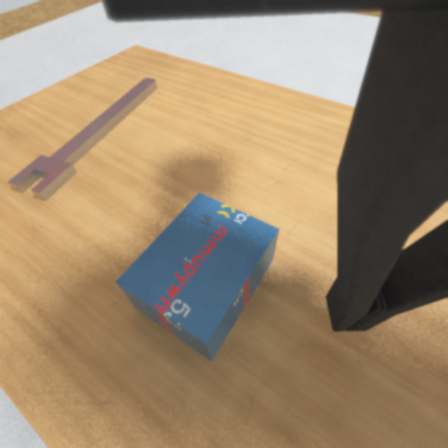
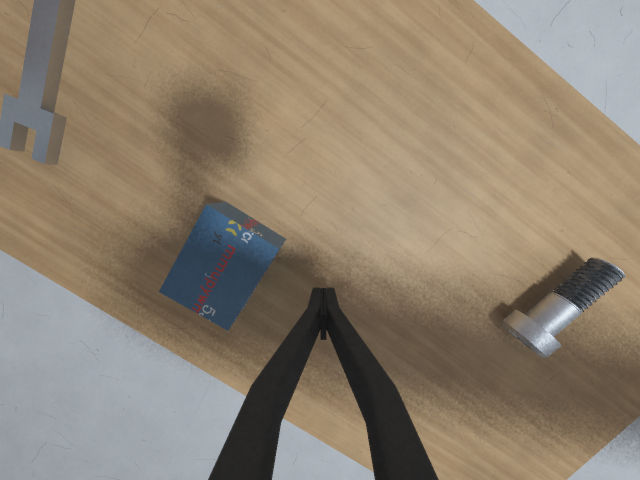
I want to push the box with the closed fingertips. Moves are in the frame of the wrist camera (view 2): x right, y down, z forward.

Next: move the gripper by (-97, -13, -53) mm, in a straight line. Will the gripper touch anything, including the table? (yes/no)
no

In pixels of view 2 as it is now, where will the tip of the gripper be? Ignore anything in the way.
(117, 296)

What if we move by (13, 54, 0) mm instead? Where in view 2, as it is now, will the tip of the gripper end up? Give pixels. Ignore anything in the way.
(342, 379)

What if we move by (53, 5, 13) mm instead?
(396, 301)

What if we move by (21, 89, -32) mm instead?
(361, 473)
